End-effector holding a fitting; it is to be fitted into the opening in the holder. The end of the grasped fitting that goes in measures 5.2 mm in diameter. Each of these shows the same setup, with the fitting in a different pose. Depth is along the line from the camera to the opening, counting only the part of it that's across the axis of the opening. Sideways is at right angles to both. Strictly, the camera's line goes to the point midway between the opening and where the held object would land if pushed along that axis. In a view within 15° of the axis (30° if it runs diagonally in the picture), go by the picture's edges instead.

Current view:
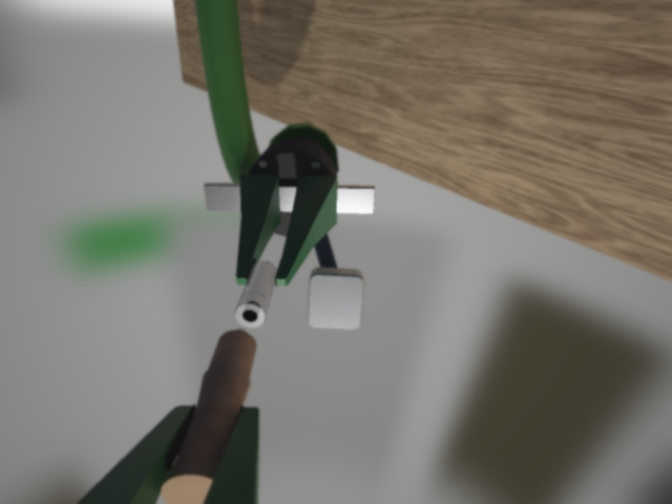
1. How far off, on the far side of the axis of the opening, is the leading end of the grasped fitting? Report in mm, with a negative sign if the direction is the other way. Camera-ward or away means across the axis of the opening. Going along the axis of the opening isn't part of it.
+1
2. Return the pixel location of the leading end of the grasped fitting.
(240, 334)
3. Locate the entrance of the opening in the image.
(250, 316)

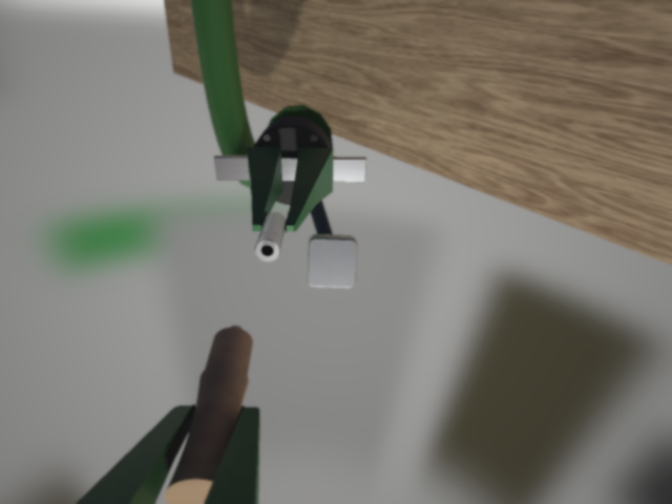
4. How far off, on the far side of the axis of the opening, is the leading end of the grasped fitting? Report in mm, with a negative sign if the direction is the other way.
+5
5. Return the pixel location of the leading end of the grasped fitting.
(235, 330)
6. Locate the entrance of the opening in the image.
(267, 250)
